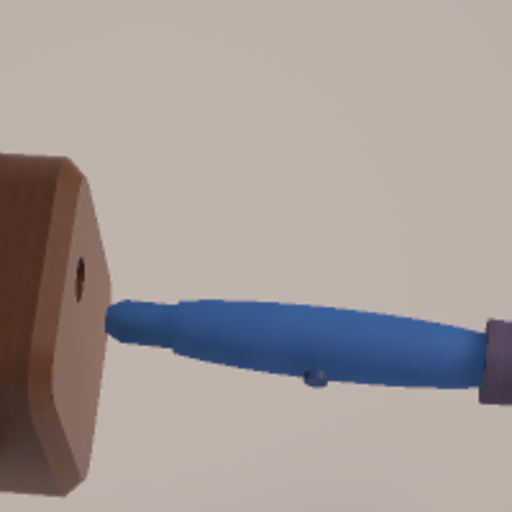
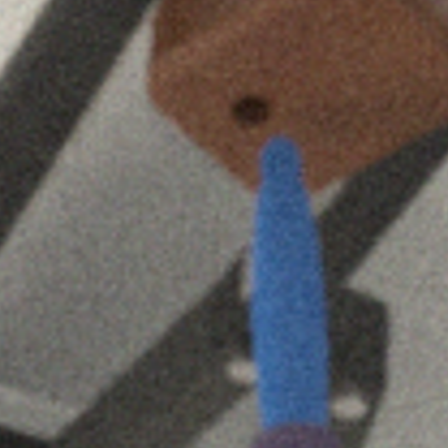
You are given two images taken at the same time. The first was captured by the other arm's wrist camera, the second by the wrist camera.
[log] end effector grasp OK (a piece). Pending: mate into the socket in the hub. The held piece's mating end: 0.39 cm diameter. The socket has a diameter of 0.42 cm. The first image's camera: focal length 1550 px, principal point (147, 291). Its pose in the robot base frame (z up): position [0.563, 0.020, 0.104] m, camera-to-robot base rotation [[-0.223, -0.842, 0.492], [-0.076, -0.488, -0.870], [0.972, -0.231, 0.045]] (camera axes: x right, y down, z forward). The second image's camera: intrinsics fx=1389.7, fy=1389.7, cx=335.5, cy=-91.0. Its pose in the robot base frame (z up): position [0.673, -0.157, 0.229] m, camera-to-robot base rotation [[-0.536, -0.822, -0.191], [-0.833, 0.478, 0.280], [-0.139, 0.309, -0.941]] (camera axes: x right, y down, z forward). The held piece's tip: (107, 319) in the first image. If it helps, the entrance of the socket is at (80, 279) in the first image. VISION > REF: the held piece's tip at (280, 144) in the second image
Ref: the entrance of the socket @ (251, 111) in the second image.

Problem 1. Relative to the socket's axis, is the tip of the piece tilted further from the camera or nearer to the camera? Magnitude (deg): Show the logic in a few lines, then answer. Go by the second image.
If it were straight, the piece would be seen about 44° from end-on
It's seen about 47° from end-on
Its tail end leans 47 - 44 = 3° further from the camera, so its tip points nearer to the camera
Answer: 3° nearer

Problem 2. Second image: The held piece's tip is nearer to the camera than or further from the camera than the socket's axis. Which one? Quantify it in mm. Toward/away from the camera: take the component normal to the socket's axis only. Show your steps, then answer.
The second image: tip at (280, 144), socket at (251, 111)
The first image: tip at (107, 319), socket at (80, 279)
Let g be the gap along the axis, d the offset away from the second image's camera, and s the offset to the right in the second image
s ≈ 2.8 mm
In the second image it looks 3.4 mm out along the axis: 0.68 g + 0.73 d - 0.01 s = 3.4
In the first image it looks 2.7 mm out along the axis: 0.99 g - 0.15 d + 0.07 s = 2.7
Solving: g = 2.8 mm, d = 2.1 mm
Answer: 2.1 mm further

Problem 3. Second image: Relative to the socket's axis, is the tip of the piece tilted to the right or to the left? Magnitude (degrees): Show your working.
Tip at (280, 144)
30 mm back along its center line: (293, 412)
If it were straight, that would be at (286, 403)
The difference has a component of 7.3 px to the right
At about 12.13 px/mm, that's 7.3 / 12.13 = 0.6 mm
Its tail end leans asin(0.6 / 30) = 1° that way, so its tip points to the left
Answer: 1° left
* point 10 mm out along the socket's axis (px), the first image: (190, 286)
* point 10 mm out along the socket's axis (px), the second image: (251, 183)
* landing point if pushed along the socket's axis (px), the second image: (279, 125)
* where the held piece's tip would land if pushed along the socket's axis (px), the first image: (76, 317)

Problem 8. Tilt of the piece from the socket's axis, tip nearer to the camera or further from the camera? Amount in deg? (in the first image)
2° further

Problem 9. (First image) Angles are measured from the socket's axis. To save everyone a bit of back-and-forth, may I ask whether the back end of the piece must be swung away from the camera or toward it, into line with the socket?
Away
